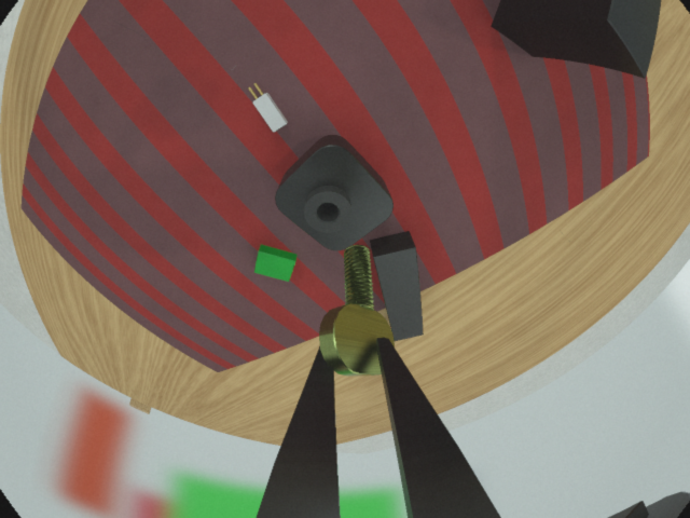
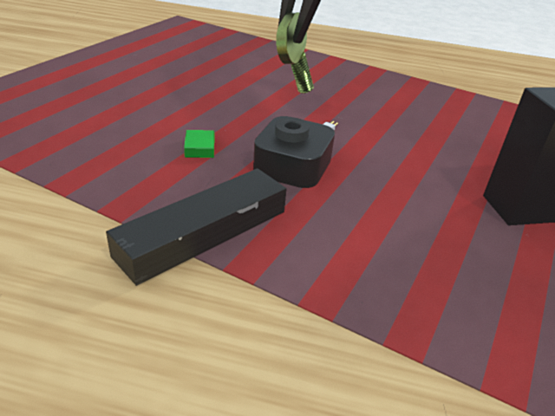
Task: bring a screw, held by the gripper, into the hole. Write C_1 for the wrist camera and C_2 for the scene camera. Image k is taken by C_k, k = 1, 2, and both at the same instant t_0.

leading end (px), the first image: (356, 250)
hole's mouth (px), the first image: (328, 213)
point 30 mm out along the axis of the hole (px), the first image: (327, 252)
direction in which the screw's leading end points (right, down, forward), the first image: [-0.04, -0.87, 0.49]
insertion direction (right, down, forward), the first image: [-0.05, -0.64, 0.77]
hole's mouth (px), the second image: (292, 125)
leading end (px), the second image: (306, 88)
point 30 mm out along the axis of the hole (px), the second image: (296, 82)
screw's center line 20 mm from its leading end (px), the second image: (298, 60)
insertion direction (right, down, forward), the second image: [-0.07, 0.79, 0.61]
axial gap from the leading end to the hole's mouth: 30 mm
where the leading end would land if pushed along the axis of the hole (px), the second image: (301, 132)
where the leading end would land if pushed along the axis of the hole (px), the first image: (351, 211)
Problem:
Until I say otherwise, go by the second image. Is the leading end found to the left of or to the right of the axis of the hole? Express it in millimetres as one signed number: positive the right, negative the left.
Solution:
6
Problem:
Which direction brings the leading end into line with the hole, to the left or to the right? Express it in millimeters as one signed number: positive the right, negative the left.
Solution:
-6
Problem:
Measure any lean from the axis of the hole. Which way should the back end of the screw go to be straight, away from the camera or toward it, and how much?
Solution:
Away from the camera, 10.7 degrees.
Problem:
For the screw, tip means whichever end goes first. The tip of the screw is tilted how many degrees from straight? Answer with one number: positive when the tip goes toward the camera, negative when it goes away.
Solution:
-10.7°
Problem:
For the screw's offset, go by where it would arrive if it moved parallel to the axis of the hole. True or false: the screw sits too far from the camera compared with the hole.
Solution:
False
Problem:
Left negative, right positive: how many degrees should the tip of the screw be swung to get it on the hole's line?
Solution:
-18.4°
